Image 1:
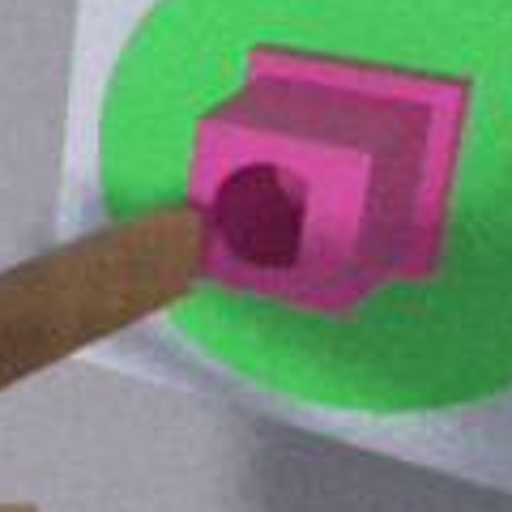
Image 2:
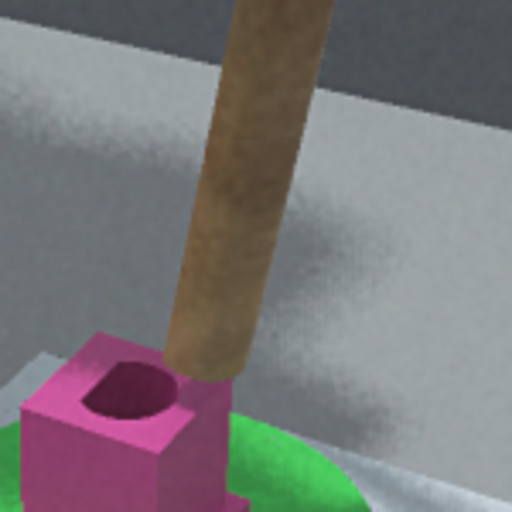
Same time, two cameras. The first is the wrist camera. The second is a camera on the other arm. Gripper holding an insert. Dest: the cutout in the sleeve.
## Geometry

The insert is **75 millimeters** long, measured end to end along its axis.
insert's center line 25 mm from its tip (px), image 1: (2, 329)
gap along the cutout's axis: 4.6 mm
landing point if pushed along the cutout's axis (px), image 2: (201, 392)
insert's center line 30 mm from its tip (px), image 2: (262, 83)
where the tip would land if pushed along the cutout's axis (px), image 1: (193, 232)
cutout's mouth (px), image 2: (127, 390)
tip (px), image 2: (202, 353)
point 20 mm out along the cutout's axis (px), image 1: (173, 290)
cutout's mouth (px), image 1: (267, 216)
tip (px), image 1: (172, 248)

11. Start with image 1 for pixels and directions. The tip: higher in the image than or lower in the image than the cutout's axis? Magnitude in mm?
lower, 3.7 mm

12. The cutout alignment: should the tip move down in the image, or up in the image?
up

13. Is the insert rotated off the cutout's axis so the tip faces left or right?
right
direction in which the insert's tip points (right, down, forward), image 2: [-0.09, 0.68, 0.73]

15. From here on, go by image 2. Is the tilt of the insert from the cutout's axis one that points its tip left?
yes
